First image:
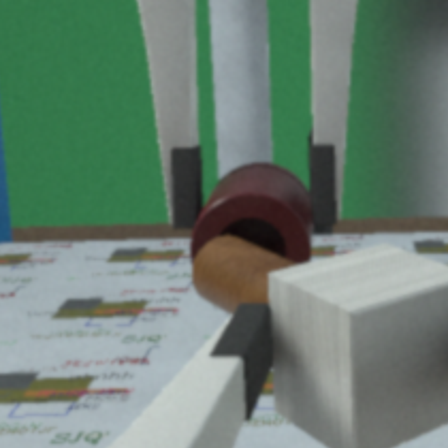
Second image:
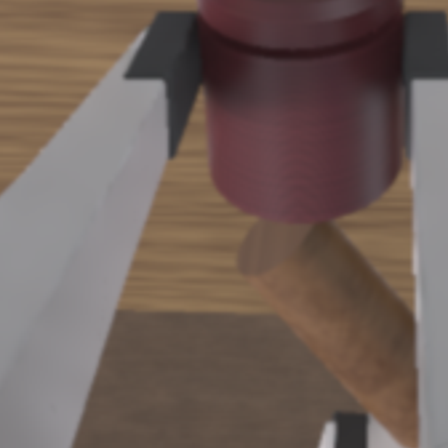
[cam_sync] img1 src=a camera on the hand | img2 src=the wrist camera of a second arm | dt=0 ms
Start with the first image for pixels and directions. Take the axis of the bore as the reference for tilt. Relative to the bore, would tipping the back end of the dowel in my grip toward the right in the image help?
No

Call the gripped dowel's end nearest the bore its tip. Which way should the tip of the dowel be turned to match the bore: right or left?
Right

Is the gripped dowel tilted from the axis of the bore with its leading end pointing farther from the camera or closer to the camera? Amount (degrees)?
14° farther

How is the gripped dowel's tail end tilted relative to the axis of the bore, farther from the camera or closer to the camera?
closer

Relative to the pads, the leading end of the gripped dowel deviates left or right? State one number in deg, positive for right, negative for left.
-42

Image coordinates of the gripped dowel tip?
(223, 269)

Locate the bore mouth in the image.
(250, 251)

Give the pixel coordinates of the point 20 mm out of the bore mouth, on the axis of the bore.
(241, 284)

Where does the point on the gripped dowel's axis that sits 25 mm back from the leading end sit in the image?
(290, 303)

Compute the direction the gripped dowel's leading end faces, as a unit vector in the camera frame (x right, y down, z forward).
[-0.64, -0.14, 0.76]

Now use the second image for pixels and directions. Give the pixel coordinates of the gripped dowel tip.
(276, 233)

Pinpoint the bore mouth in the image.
(306, 158)

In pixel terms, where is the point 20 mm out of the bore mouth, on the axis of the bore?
(310, 275)

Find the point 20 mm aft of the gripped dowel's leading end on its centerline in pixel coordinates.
(360, 327)

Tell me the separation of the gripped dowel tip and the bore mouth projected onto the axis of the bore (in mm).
12

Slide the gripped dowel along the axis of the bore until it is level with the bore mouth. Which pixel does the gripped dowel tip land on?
(273, 160)

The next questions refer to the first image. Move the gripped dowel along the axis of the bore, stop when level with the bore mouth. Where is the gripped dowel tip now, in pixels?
(229, 249)
